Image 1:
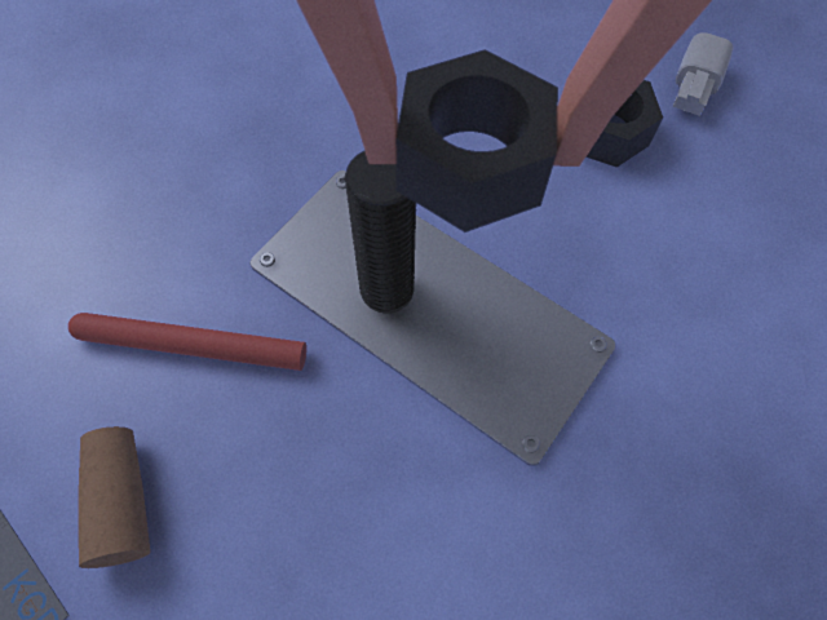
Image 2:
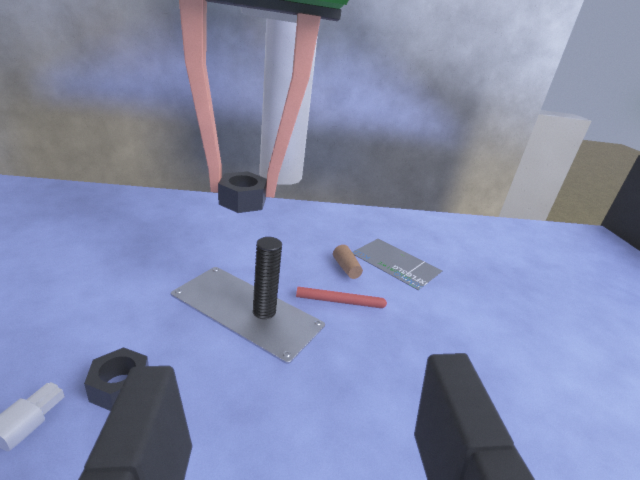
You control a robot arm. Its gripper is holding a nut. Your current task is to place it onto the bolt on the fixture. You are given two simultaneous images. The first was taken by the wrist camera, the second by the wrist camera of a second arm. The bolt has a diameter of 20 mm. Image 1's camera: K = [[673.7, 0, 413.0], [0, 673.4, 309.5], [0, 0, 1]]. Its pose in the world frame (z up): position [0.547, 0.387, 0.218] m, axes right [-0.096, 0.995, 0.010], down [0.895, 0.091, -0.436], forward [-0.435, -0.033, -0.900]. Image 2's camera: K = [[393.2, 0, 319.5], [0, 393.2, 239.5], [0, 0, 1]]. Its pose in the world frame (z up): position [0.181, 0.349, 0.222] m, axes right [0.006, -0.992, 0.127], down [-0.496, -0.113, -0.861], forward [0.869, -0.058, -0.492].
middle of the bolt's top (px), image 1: [380, 173]
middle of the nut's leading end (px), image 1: [471, 166]
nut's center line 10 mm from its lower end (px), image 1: [475, 135]
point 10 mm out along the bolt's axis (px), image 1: [379, 149]
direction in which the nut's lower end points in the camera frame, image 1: [-0.02, 0.47, 0.88]
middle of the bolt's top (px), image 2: [269, 242]
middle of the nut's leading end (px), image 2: [242, 202]
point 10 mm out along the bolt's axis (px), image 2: [270, 230]
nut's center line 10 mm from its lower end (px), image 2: [243, 189]
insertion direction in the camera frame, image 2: [-0.13, 0.86, 0.49]
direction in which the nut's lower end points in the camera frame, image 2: [-0.12, 0.84, 0.52]
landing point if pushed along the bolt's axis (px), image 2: [241, 230]
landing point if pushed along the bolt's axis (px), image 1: [463, 224]

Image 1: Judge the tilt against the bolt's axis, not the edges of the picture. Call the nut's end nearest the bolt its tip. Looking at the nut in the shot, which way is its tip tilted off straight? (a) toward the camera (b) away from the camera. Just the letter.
a

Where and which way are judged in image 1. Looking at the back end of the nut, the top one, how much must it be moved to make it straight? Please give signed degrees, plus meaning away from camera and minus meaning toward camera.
-2°

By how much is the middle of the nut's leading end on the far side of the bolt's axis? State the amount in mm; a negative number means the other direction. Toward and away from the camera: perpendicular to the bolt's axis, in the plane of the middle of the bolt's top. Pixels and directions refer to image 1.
-15.4

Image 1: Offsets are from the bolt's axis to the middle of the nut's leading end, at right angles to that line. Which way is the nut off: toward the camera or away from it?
Toward the camera, 15.4 mm.

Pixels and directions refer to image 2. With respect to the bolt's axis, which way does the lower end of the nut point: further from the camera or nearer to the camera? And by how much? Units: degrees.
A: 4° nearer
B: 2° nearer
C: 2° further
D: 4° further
C
